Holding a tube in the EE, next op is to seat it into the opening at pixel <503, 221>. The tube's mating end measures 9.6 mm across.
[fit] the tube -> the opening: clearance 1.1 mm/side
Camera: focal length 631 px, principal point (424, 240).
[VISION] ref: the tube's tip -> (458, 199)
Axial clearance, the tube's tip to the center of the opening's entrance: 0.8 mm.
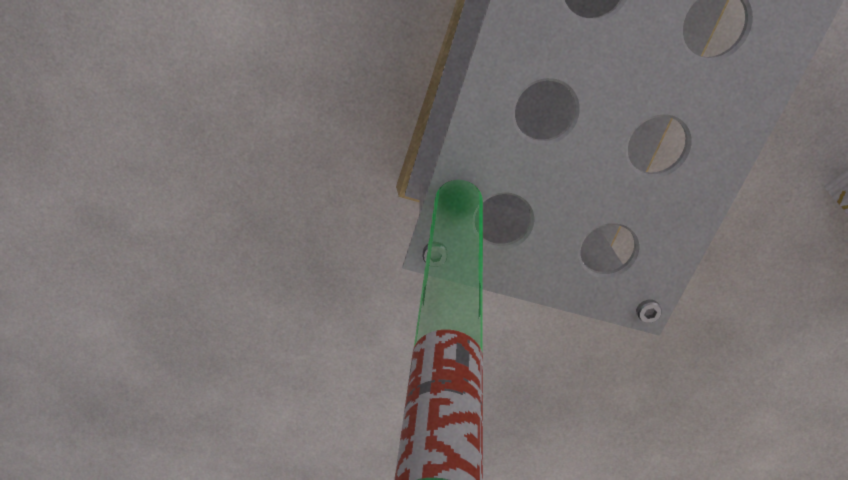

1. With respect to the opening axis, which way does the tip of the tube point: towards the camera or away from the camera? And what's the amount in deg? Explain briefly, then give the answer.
If it were straight, the tube would be seen about 22° from end-on
It's seen about 27° from end-on
Its back end leans 27 - 22 = 5° away from the camera, so its tip points towards the camera
Answer: Towards, 5°
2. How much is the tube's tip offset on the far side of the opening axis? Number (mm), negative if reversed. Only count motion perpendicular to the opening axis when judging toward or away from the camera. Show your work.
Tip at (458, 199), opening at (503, 221)
Gap along the axis ≈ 0.8 mm
Pushed straight in, it lands at (458, 197)
Its miss has a component of 34.5 px towards the camera
Scale that way ≈ 4.52 px/mm
Offset = 34.5 / 4.52 = 7.6 mm
Answer: -7.6
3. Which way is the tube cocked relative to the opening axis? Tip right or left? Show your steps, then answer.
Tip at (458, 199)
50 mm back along its center line: (446, 372)
If it were straight, that would be at (484, 341)
The difference has a component of 45.8 px left
At about 7.63 px/mm, that's 45.8 / 7.63 = 6.0 mm
Its back end leans asin(6.0 / 50) = 7° that way, so its tip points right
Answer: Right
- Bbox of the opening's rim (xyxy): [475, 195, 531, 247]
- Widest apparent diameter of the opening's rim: 57 px
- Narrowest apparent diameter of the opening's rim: 51 px
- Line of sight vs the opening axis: 25°
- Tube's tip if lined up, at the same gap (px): (503, 223)
